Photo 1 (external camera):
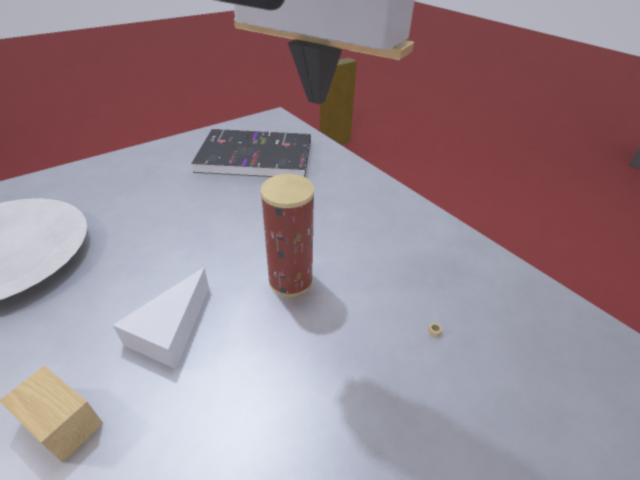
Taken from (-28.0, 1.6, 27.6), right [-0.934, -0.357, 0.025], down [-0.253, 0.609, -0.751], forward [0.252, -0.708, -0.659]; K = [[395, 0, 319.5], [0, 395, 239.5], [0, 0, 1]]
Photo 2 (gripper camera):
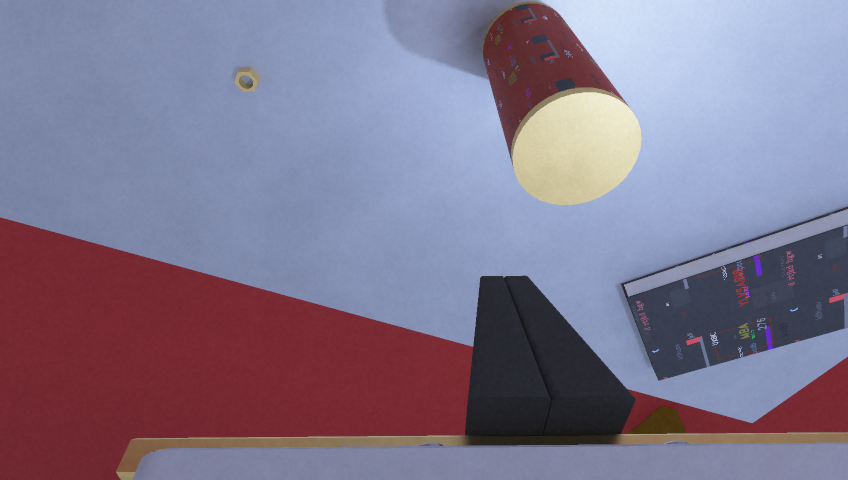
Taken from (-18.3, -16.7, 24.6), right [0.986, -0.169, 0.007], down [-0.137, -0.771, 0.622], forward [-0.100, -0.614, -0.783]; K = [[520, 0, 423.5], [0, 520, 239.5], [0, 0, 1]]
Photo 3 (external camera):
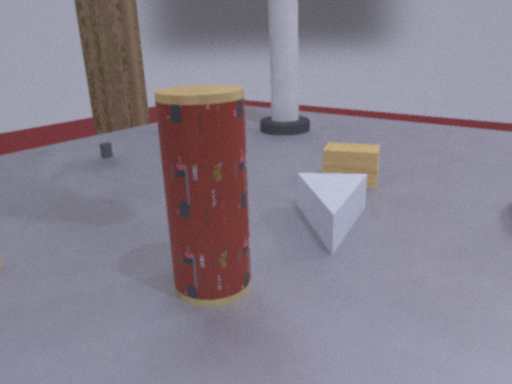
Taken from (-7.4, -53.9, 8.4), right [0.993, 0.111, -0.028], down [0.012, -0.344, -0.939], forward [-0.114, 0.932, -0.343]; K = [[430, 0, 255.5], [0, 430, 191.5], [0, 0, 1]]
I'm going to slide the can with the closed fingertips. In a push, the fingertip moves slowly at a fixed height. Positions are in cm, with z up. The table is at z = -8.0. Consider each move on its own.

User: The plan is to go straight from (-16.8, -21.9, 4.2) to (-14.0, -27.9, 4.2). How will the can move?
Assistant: It starts to tip over.

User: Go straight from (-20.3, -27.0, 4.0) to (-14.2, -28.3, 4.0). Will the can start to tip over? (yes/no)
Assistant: yes
